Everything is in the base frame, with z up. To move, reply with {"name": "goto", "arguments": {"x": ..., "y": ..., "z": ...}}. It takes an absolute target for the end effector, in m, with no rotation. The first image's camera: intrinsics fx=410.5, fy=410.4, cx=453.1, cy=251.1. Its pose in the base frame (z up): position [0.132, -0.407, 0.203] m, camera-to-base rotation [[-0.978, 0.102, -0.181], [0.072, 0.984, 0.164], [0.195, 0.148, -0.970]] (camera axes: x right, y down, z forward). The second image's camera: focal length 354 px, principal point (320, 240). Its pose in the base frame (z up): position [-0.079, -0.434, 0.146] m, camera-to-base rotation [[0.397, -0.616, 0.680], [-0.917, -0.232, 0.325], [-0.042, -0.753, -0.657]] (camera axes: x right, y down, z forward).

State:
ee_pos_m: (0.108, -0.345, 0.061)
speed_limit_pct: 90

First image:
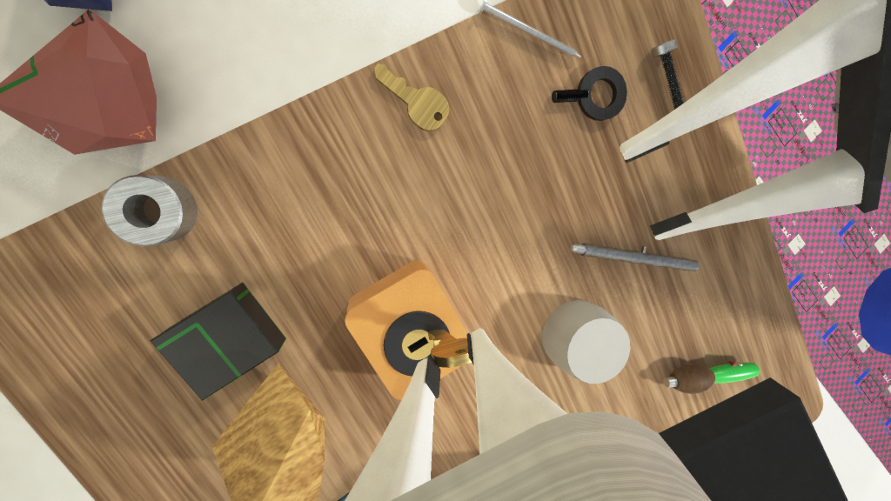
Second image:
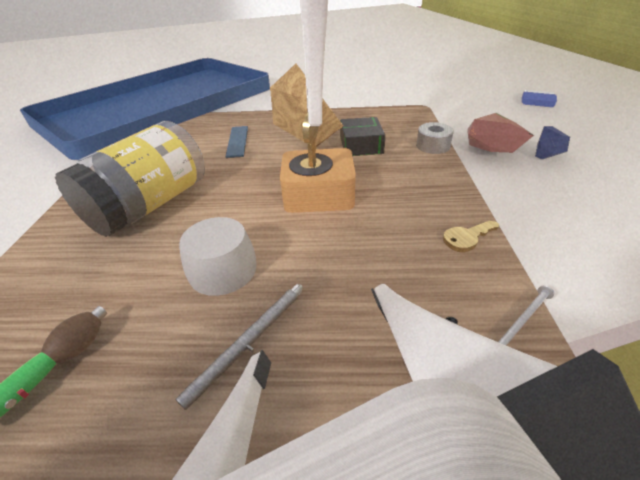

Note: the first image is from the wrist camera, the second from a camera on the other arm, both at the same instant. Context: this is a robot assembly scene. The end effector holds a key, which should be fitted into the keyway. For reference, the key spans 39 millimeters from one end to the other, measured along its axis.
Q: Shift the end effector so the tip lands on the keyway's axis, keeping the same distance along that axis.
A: {"name": "goto", "arguments": {"x": 0.115, "y": -0.340, "z": 0.061}}

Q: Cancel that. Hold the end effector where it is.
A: {"name": "goto", "arguments": {"x": 0.108, "y": -0.345, "z": 0.061}}
